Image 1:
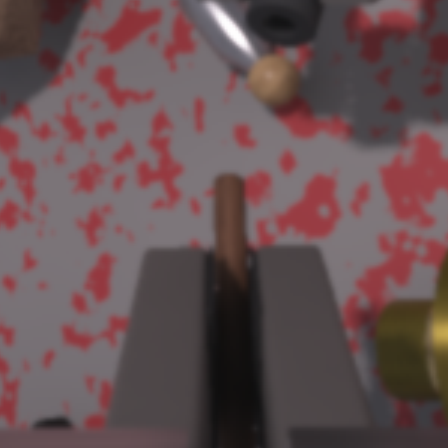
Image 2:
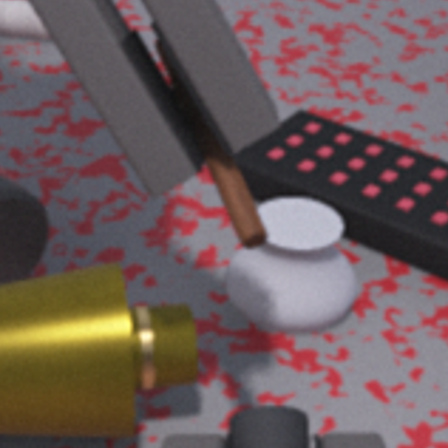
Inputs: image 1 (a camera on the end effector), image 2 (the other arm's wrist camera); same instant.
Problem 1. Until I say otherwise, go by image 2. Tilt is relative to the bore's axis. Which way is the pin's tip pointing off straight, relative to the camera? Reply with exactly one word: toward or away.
toward
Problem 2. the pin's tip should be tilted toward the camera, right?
no
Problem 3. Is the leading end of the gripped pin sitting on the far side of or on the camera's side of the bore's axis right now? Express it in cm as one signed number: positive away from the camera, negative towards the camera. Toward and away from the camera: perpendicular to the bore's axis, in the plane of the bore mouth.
0.0
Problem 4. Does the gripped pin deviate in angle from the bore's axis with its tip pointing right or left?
Right
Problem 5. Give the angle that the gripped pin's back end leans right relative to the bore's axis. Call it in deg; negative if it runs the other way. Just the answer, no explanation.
-17
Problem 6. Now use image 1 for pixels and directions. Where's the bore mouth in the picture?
(279, 26)
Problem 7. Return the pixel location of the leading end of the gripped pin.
(228, 179)
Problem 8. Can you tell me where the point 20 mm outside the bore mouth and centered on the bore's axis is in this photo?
(250, 113)
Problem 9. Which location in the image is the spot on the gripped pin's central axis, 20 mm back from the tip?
(232, 288)
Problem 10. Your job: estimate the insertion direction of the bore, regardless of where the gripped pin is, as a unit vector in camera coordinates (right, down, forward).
[0.33, -0.82, 0.47]
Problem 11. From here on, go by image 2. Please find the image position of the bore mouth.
(267, 416)
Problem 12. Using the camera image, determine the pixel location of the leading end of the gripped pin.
(255, 241)
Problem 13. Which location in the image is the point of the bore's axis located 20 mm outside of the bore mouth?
(260, 310)
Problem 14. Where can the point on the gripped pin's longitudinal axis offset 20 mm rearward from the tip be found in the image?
(220, 162)
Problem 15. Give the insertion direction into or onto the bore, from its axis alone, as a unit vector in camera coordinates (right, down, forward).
[0.03, 0.91, -0.41]
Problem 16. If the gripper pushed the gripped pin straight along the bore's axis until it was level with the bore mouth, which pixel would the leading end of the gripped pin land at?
(267, 417)
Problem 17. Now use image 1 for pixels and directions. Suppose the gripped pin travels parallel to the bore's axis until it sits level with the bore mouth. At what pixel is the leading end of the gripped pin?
(279, 26)
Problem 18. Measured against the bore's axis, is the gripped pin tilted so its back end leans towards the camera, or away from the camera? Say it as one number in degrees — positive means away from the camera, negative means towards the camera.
-3
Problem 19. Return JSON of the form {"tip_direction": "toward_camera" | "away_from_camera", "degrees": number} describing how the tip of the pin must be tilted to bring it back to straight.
{"tip_direction": "toward_camera", "degrees": 3}
